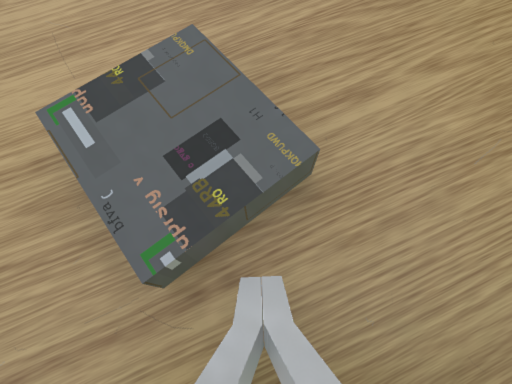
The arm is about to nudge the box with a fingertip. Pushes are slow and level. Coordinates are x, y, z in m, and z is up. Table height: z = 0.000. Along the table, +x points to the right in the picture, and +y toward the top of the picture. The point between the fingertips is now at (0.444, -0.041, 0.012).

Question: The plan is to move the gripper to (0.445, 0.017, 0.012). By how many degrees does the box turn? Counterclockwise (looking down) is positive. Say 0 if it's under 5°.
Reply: 18

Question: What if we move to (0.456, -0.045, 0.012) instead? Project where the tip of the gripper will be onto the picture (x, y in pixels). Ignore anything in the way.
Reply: (290, 298)

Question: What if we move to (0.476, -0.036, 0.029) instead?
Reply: (344, 271)
